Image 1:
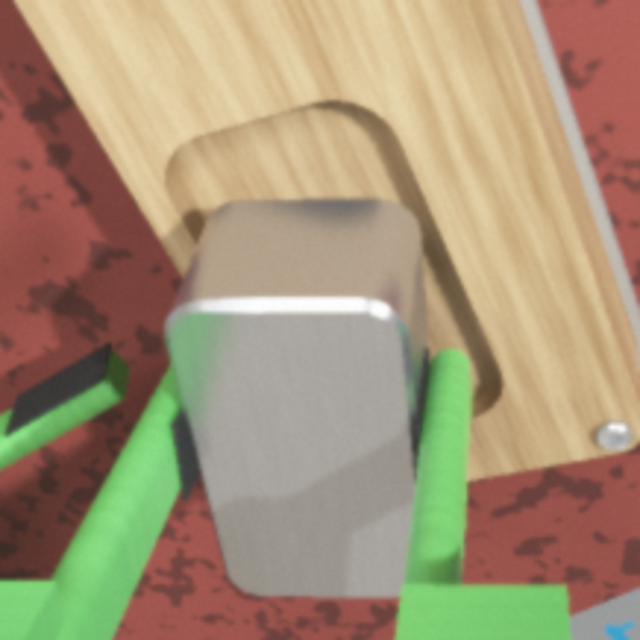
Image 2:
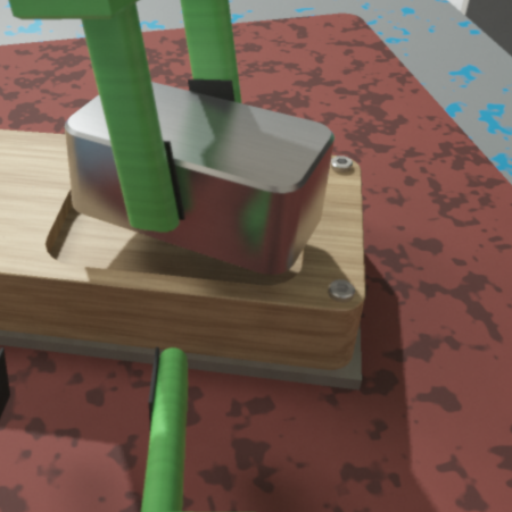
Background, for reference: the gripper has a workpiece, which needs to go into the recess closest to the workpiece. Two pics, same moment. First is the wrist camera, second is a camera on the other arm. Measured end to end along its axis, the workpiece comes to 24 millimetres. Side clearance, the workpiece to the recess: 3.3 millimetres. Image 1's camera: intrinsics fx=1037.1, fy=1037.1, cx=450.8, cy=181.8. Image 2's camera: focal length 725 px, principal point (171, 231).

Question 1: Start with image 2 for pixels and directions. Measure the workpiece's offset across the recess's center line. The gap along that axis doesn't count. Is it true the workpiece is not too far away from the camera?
Yes
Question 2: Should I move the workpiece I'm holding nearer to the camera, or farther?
I should move it farther.
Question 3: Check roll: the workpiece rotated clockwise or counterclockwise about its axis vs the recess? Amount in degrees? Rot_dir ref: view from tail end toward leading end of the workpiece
clockwise, 17°
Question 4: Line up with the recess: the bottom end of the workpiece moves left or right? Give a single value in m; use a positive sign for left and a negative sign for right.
0.005
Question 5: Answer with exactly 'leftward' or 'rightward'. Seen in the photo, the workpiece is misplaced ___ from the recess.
rightward
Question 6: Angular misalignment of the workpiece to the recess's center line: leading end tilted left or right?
left
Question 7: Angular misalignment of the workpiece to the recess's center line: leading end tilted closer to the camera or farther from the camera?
closer
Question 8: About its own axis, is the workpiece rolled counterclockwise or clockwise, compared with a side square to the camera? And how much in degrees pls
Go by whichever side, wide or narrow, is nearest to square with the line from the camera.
clockwise, 25°
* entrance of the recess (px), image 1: (342, 290)
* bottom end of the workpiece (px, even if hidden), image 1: (330, 350)
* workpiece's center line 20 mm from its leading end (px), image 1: (310, 448)
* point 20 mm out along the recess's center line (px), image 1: (318, 378)
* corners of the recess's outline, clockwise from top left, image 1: (141, 152), (375, 84), (518, 410), (316, 450)
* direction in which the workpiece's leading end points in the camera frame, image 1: [0.04, -0.55, 0.84]
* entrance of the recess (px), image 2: (177, 225)
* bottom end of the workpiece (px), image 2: (195, 210)
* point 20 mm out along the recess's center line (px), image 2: (176, 160)
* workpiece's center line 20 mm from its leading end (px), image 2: (197, 139)
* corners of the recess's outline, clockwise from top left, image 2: (77, 173), (307, 193), (301, 289), (35, 261)
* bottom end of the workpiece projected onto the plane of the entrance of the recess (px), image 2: (195, 234)
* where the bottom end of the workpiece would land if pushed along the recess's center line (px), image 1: (339, 317)
